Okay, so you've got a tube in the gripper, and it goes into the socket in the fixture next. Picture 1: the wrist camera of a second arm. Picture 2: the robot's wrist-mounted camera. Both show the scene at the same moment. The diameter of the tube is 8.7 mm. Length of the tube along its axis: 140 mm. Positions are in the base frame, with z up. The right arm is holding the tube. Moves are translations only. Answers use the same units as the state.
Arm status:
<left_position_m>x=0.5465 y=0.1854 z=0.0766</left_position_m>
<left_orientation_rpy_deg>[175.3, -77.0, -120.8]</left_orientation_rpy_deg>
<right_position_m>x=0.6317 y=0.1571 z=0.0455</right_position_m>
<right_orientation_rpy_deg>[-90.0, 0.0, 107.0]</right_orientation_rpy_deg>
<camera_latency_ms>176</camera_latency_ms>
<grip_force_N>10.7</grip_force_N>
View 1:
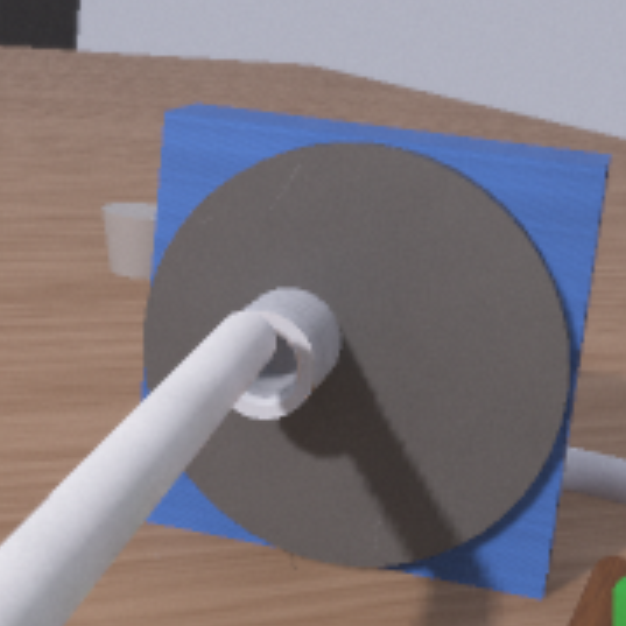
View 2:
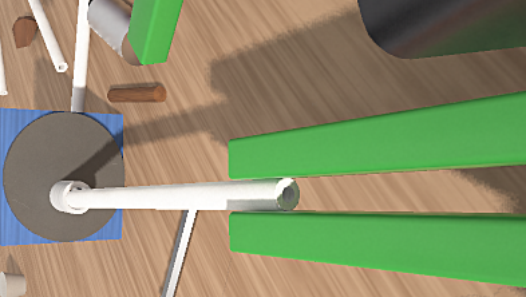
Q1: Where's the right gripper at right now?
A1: x=0.6317 y=0.1571 z=0.0455

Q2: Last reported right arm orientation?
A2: [-90.0, 0.0, 107.0]
